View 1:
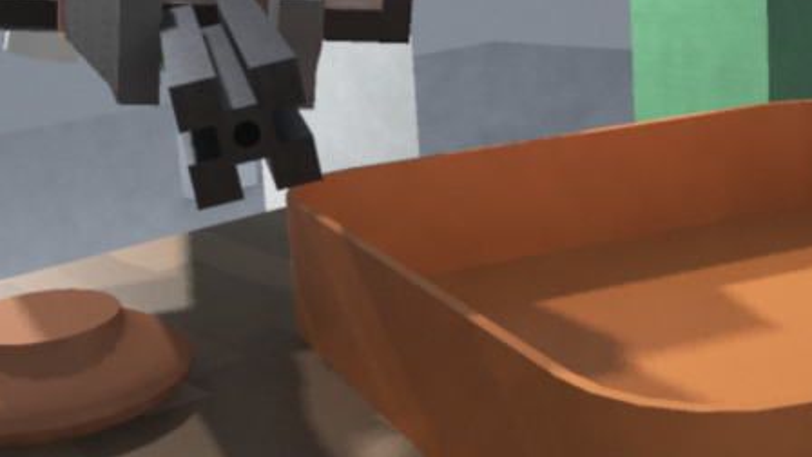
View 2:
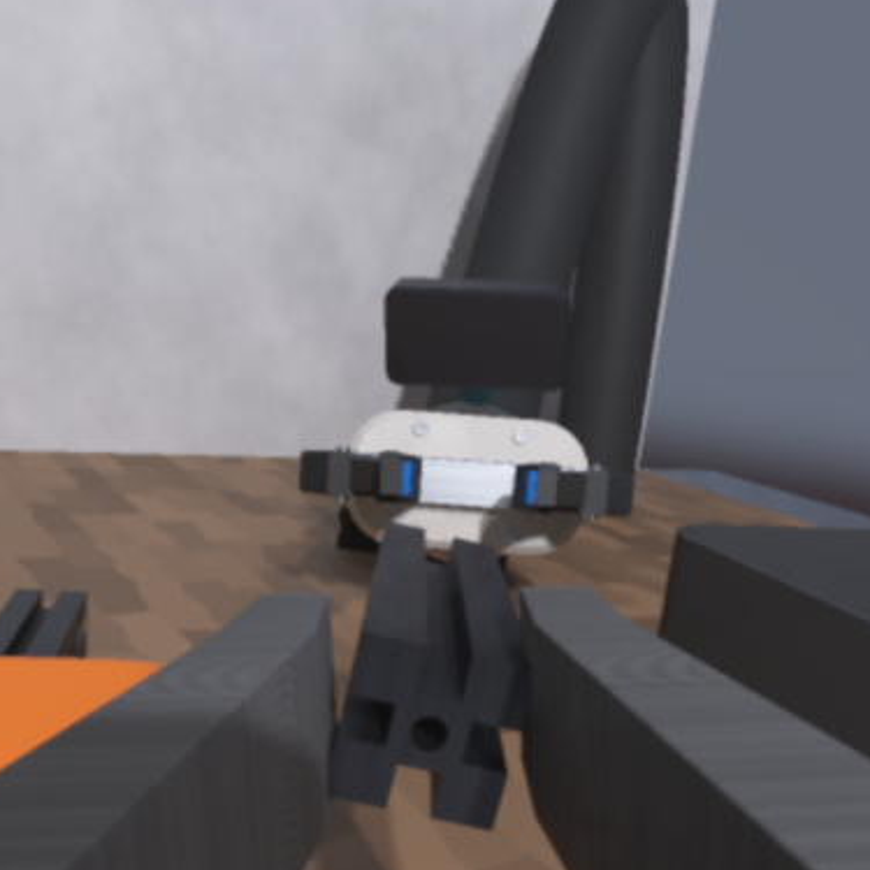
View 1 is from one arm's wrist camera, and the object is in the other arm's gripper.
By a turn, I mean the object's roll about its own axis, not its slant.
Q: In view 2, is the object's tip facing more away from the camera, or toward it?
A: away
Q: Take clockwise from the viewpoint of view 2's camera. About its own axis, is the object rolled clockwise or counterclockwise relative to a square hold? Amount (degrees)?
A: clockwise, 15°
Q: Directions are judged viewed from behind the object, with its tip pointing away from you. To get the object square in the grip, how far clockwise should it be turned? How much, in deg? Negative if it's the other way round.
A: -15
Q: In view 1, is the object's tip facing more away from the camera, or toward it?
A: toward
